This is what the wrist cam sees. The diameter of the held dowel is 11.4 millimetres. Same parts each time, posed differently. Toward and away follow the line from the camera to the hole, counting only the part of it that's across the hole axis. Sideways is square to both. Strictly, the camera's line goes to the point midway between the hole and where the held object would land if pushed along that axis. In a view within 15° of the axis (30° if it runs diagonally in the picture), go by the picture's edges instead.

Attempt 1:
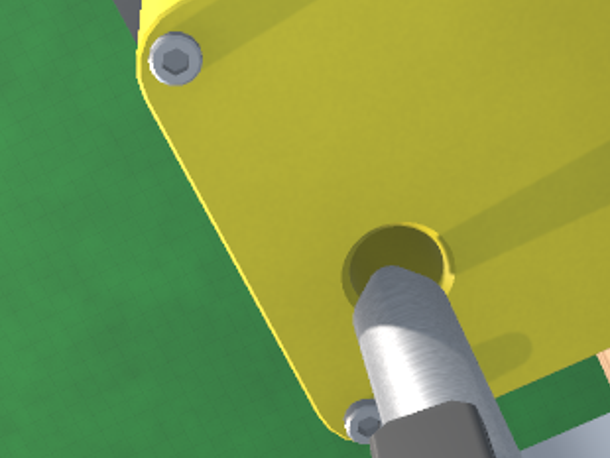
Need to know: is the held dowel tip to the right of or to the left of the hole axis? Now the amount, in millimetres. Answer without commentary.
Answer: 1.5 mm left
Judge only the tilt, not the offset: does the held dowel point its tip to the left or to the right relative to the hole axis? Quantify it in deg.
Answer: 0°
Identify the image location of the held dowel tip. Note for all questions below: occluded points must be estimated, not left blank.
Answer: [390, 285]
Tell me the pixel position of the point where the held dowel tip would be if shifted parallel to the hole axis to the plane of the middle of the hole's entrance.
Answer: [390, 284]

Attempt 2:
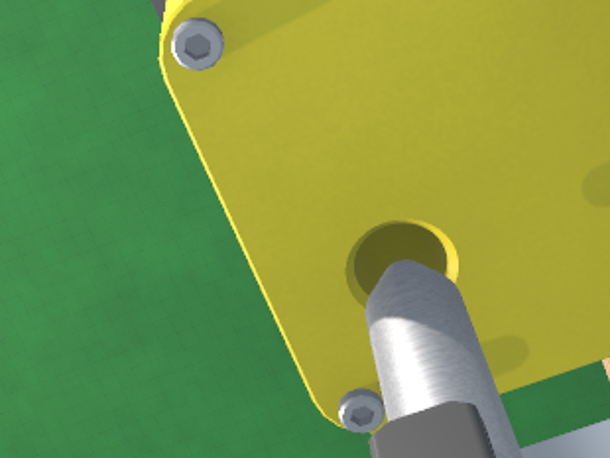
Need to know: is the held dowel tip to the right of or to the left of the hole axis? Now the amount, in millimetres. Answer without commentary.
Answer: 0.0 mm
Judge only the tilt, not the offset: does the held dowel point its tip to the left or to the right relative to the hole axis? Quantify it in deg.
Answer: 0°
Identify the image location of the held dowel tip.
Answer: [404, 279]
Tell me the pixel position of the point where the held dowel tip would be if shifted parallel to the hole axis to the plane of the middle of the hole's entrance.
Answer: [402, 269]

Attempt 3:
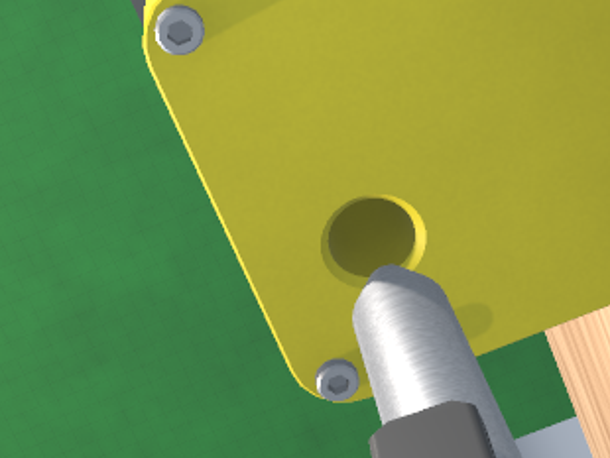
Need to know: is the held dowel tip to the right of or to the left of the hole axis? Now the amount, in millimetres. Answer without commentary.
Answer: 0.0 mm
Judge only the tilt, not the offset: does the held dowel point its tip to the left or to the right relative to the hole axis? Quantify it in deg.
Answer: 0°
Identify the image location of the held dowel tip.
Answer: [389, 284]
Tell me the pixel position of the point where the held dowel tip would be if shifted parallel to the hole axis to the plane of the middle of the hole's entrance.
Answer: [373, 242]

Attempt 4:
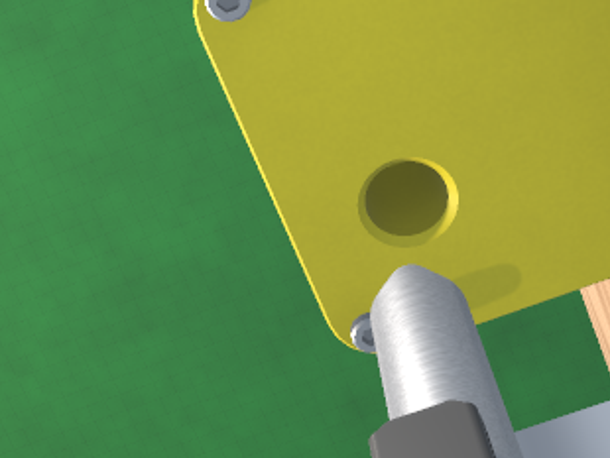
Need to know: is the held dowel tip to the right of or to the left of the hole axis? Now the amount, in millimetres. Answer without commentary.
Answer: 2.9 mm left
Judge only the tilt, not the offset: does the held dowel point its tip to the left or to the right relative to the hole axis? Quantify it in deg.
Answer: 1° right
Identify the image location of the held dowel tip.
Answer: [410, 284]
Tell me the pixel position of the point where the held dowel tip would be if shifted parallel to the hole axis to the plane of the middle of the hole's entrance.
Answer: [387, 209]

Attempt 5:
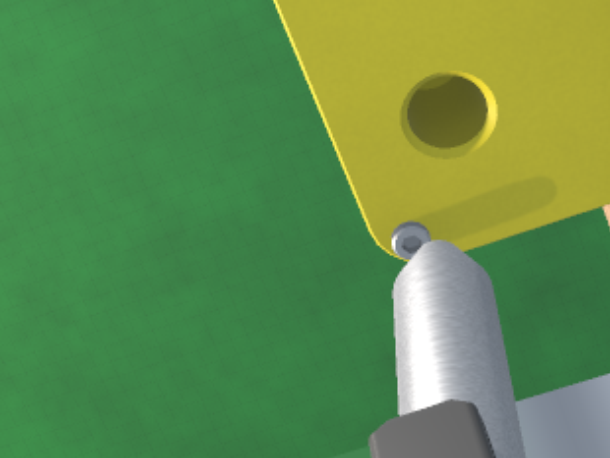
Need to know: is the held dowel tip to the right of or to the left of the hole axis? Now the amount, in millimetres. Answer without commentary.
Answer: 7.0 mm left
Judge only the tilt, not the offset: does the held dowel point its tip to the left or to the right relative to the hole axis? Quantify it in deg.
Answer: 5° right
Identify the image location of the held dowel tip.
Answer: [438, 259]
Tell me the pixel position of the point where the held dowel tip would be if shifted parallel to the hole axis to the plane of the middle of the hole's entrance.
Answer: [408, 147]
